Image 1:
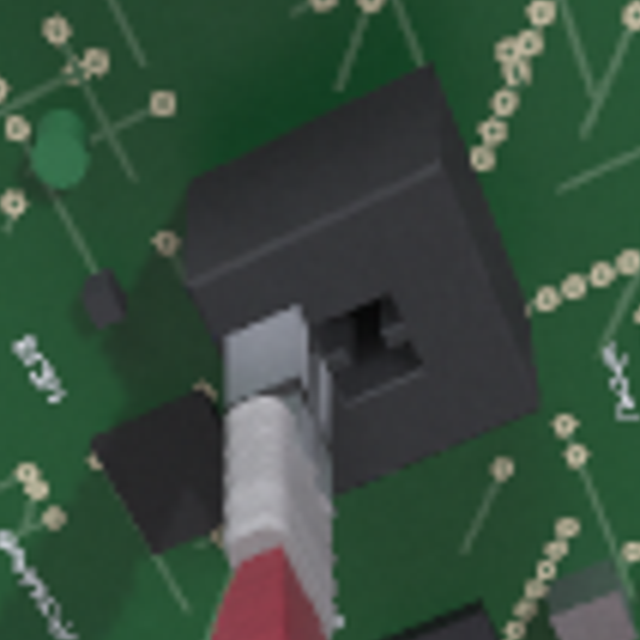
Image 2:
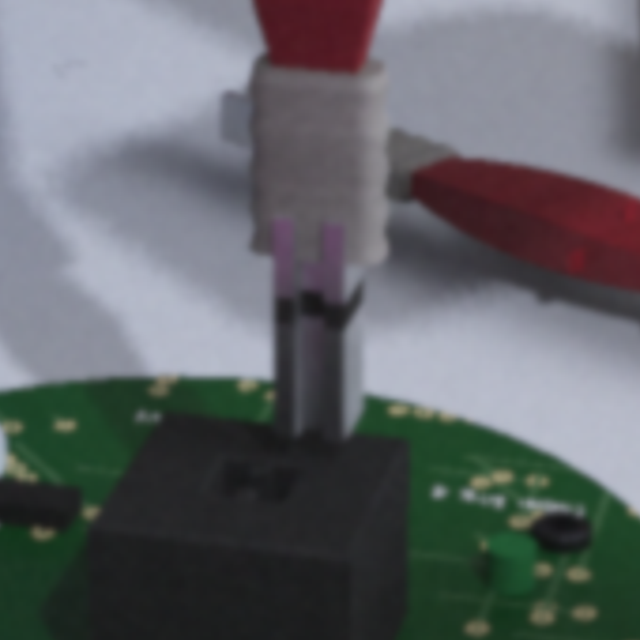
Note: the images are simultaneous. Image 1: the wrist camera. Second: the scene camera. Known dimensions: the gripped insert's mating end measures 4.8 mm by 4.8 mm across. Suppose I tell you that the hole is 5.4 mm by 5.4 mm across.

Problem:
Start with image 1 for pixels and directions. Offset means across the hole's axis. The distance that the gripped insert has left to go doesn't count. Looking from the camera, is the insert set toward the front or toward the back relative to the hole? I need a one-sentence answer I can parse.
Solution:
It is set toward the front.
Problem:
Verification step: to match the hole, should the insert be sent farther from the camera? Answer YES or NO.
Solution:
YES
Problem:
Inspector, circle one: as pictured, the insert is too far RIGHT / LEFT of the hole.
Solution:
Left
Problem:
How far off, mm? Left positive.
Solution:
5.7 mm
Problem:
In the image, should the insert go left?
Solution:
No
